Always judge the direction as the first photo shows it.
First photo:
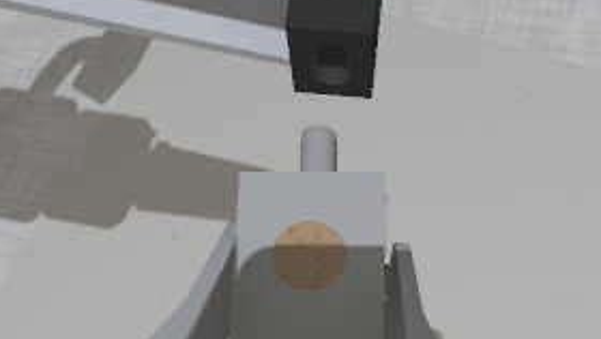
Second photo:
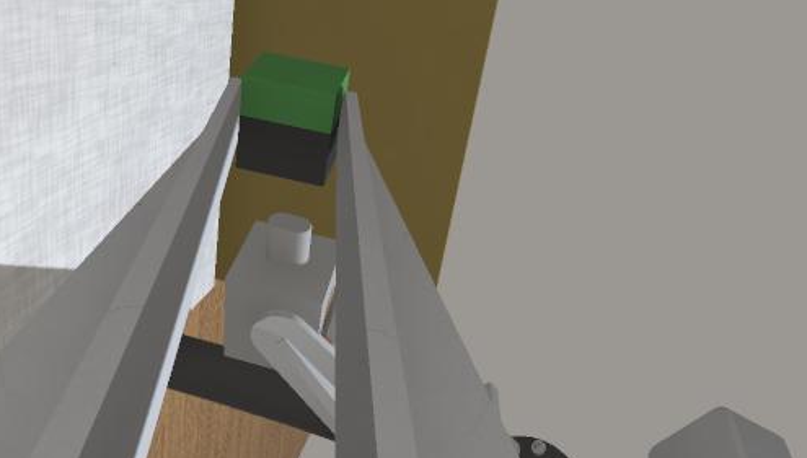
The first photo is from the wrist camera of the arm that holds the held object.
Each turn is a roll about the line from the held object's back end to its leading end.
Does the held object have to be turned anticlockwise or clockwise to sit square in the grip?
Clockwise
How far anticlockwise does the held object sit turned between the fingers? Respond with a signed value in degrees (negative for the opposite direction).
6
